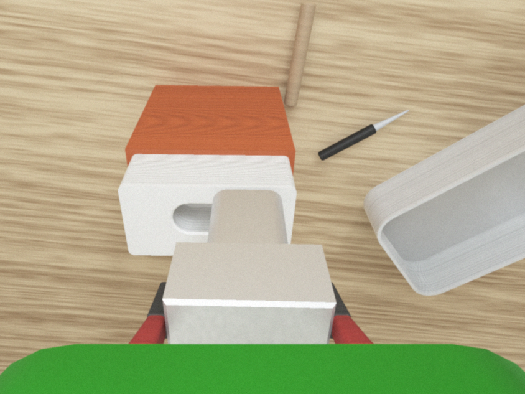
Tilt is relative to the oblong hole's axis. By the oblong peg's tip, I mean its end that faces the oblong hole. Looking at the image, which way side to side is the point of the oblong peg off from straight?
Right

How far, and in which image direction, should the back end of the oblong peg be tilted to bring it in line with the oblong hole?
2° to the right

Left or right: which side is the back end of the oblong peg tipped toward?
Left

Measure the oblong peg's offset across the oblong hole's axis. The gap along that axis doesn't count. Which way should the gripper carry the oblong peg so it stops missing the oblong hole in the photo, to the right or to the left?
It should carry it to the left.

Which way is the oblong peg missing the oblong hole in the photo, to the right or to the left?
It's missing it to the right.

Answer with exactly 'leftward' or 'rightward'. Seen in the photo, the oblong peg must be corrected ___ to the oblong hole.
leftward

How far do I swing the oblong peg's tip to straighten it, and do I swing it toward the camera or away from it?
3°, toward the camera

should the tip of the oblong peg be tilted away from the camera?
no

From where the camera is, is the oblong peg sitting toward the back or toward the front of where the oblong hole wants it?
front

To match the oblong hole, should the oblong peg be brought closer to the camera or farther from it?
Farther
